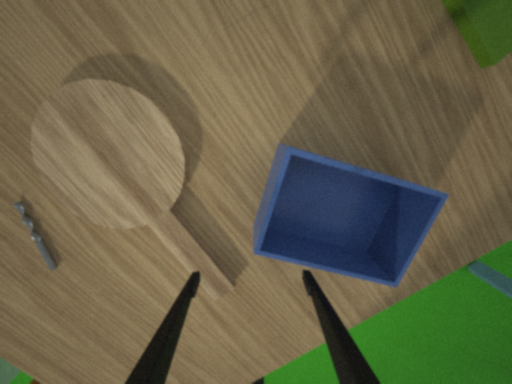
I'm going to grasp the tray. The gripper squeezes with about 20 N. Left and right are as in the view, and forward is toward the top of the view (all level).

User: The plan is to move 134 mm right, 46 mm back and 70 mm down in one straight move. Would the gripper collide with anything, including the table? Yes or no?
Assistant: Yes

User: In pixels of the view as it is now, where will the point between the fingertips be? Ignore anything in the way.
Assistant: (385, 265)

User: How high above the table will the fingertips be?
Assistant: 13 mm
